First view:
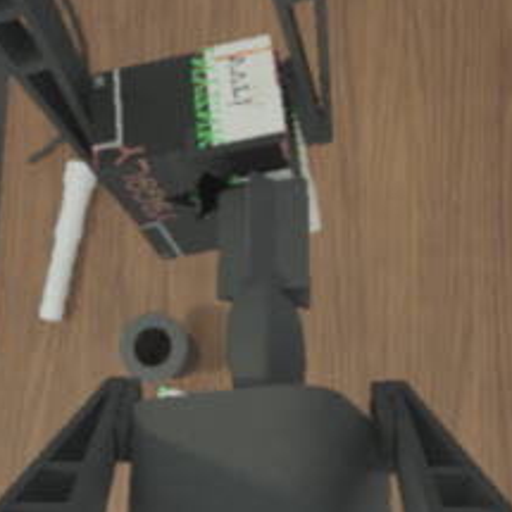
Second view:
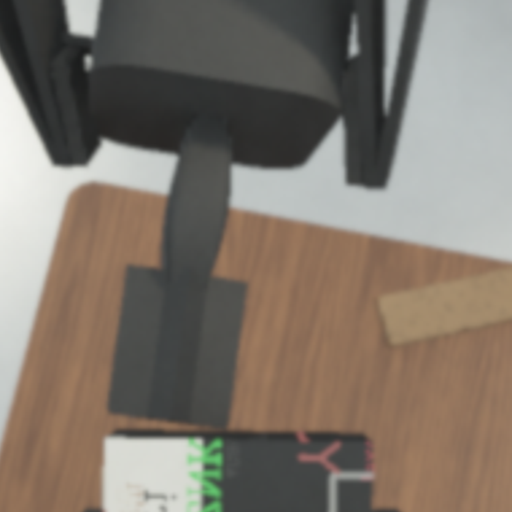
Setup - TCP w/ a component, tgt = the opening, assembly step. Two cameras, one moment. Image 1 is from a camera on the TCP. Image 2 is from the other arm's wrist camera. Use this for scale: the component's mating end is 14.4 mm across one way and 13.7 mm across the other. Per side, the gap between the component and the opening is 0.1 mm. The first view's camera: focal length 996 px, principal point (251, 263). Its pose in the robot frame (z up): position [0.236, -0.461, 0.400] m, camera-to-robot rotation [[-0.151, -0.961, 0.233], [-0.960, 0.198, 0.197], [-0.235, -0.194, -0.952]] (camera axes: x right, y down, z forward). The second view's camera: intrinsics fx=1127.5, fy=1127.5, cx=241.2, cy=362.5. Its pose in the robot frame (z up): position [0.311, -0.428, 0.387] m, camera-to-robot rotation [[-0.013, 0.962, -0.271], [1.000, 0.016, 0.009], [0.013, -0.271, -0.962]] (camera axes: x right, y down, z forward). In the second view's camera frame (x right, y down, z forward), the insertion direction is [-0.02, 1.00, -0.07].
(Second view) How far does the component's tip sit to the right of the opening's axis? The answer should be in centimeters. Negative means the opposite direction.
-0.81

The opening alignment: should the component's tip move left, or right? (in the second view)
right

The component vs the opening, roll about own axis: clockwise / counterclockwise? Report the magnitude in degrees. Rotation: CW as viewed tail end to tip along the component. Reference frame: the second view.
counterclockwise, 9°

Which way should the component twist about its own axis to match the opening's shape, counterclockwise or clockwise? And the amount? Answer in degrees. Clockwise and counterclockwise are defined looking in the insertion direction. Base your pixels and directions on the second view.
clockwise, 9°

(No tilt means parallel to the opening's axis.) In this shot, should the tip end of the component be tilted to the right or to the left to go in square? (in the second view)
It should be tilted to the right.

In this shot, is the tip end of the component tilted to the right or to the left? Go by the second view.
It's tilted to the left.

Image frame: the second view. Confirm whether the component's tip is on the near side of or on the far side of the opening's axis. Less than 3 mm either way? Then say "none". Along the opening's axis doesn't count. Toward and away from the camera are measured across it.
none
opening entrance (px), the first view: (217, 197)
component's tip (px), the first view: (268, 191)
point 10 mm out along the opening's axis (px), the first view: (223, 255)
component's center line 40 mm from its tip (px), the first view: (267, 452)
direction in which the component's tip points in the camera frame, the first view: [0.01, -0.92, 0.39]
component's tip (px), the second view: (166, 421)
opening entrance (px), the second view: (234, 431)
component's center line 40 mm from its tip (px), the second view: (211, 92)
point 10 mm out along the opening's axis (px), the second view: (236, 346)
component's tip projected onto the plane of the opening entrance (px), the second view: (165, 430)
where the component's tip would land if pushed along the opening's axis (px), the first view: (268, 185)

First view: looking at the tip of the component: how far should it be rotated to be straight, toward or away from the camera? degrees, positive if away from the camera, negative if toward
+2°

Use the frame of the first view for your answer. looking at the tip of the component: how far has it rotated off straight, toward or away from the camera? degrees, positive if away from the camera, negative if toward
-2°

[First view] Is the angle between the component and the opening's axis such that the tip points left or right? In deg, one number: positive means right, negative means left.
6

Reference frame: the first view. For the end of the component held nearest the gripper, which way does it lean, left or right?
left
